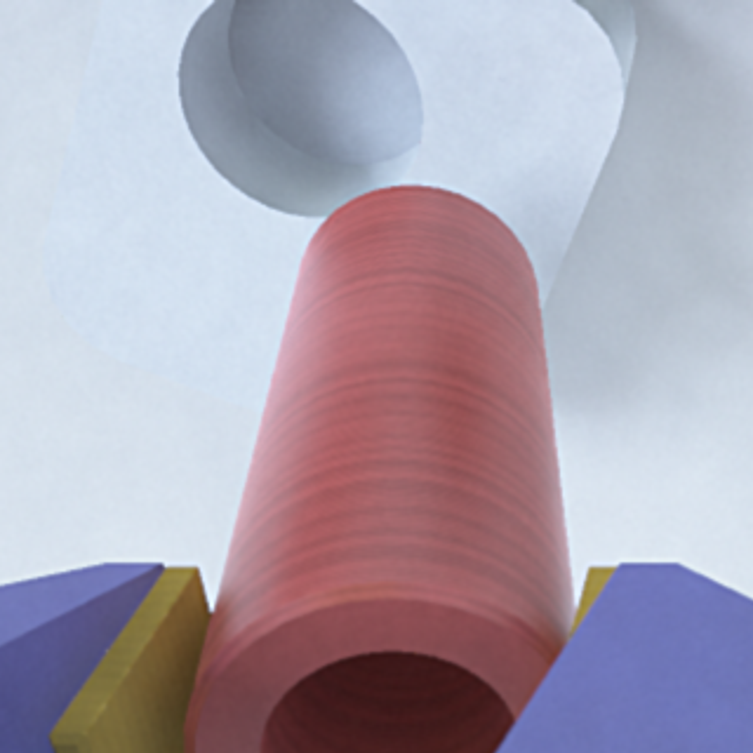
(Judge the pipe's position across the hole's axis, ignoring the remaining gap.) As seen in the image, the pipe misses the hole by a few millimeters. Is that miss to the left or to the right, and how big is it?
To the right, 15.2 mm

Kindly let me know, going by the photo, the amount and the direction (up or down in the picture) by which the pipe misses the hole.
Down, 16.2 mm

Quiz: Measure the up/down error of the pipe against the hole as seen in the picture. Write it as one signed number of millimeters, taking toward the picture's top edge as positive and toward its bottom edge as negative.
-16.2 mm

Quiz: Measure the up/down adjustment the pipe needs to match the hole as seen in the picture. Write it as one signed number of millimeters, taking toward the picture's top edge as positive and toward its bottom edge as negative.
+16.2 mm

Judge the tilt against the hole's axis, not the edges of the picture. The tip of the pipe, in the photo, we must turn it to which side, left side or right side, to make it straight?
right

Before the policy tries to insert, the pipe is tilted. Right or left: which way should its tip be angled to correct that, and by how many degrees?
Right, 8 degrees

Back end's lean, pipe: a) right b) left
a
